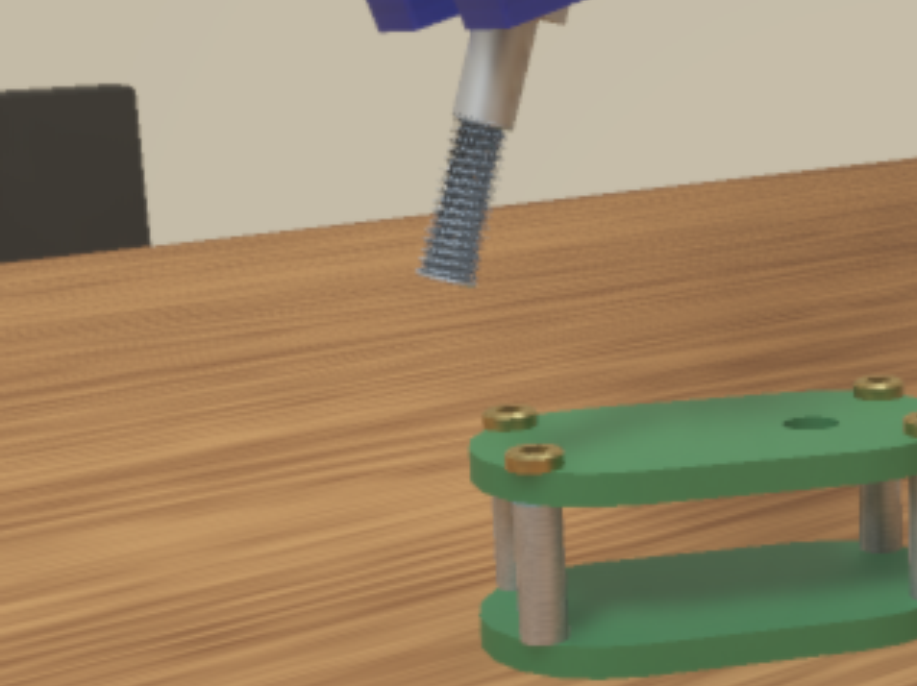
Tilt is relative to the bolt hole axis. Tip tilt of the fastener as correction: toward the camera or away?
As correction, the tip should be tilted 6° away from the camera.

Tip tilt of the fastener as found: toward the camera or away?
As found, the tip is tilted 6° toward the camera.

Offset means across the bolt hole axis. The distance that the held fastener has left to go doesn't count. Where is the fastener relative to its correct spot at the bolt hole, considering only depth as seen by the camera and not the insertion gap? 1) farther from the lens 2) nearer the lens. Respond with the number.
2

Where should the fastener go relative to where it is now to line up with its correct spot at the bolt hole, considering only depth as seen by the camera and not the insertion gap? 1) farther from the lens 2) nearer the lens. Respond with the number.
1

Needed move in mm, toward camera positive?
-22.4 mm

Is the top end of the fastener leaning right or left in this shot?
Right.

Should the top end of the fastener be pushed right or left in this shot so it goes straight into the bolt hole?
Left.

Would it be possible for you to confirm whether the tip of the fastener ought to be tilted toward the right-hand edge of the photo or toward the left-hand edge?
It ought to be tilted toward the right-hand edge.

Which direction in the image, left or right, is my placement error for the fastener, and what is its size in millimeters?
Left, 35.9 mm

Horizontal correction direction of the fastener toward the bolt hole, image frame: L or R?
R

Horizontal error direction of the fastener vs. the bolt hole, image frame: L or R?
L
